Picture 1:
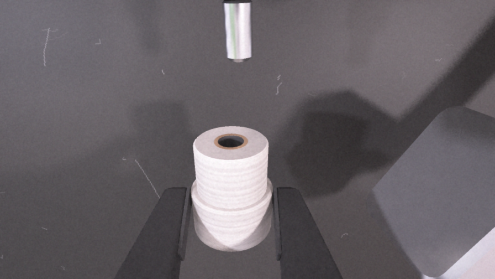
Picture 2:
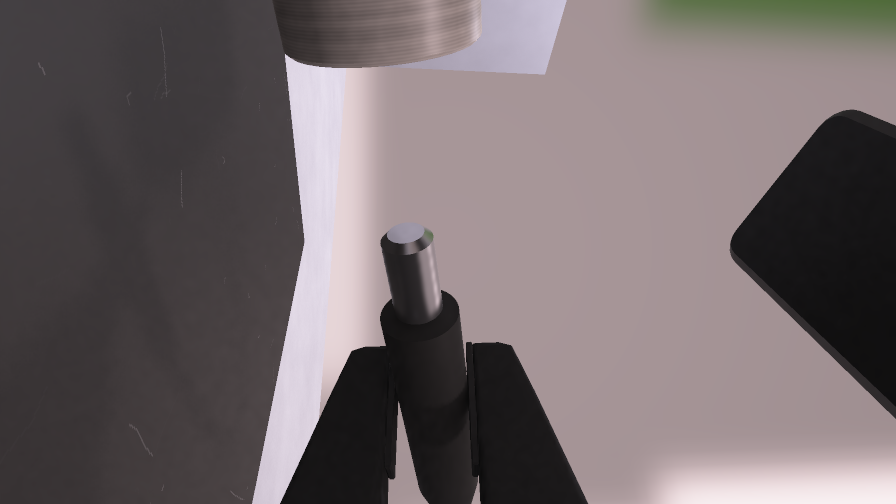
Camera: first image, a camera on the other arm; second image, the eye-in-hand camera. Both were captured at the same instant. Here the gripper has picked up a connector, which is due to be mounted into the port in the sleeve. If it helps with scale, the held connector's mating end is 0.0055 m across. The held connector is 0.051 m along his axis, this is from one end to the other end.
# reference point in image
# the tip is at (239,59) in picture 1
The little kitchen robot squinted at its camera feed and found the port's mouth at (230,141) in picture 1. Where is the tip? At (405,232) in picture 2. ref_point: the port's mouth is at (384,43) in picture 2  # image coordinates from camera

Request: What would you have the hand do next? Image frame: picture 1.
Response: Swing the connector's tail end 2 degrees away from the viewer, pivoting on its tip. Shift the connector 0.002 m to the left. Then guide it straight in.
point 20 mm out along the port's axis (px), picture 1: (228,48)
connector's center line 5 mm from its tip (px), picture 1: (238,32)
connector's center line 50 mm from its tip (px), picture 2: (451,498)
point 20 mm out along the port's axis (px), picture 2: (408,239)
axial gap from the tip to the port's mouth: 0.018 m
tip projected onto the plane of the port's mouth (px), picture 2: (382,48)
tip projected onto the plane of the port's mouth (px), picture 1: (240,140)
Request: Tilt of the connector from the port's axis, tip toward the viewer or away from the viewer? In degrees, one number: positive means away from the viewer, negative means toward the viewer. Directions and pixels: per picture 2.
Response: -1
